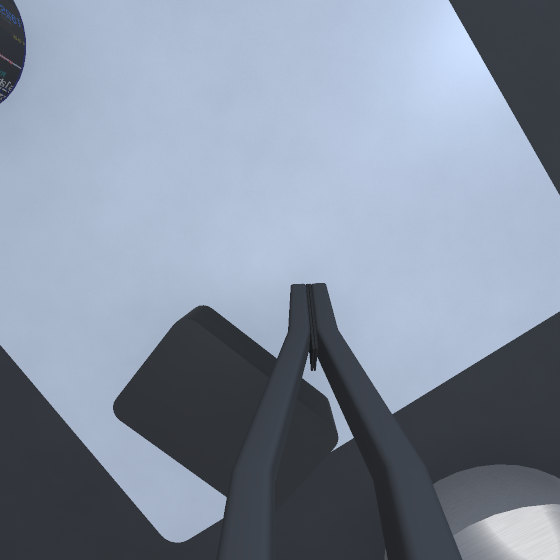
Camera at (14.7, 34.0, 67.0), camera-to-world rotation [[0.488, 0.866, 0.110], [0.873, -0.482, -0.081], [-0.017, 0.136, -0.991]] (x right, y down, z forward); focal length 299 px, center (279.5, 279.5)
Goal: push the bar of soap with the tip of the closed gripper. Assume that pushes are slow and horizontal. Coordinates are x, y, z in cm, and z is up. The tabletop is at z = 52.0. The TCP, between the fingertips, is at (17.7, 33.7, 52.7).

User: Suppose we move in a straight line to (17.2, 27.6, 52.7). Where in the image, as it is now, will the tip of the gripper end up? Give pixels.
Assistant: (197, 344)

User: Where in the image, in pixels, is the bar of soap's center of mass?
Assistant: (231, 406)

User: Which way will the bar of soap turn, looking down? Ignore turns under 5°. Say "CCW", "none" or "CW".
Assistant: CCW
